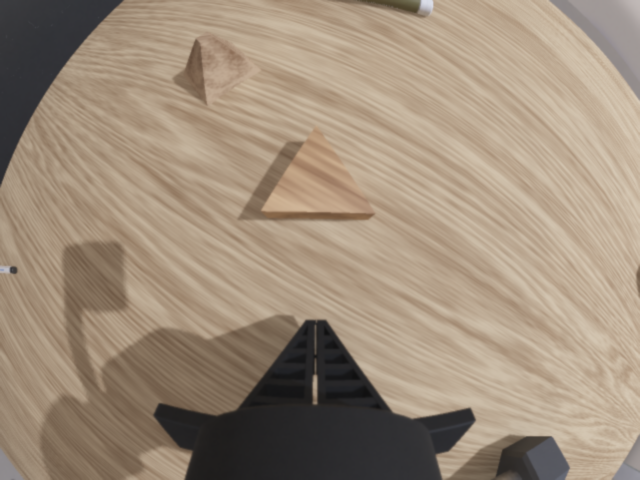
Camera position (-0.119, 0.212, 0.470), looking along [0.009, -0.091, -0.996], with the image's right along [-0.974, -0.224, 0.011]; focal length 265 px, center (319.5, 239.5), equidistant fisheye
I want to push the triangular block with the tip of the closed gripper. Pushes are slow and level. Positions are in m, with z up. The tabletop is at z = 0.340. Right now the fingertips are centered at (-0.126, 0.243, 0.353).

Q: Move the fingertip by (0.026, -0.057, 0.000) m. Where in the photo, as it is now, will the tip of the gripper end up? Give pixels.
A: (288, 197)

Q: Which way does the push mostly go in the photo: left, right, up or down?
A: up

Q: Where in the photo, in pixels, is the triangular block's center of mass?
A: (317, 186)

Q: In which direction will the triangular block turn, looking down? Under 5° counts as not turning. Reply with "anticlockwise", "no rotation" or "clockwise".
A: clockwise
